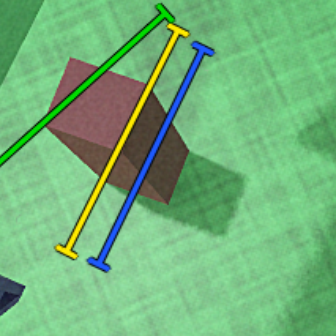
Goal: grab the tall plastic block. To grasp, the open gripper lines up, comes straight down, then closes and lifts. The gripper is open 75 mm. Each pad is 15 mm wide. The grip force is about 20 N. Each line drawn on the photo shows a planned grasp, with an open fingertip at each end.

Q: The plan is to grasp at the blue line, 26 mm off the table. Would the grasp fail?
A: No
